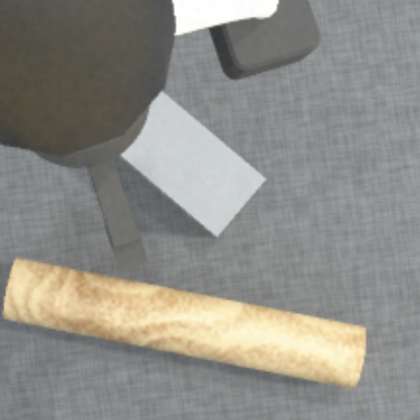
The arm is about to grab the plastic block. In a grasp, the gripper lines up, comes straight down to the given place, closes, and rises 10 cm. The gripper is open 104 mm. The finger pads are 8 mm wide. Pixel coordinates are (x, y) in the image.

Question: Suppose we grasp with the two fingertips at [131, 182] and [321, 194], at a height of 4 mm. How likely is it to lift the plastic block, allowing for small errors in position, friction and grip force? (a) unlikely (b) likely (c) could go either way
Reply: a
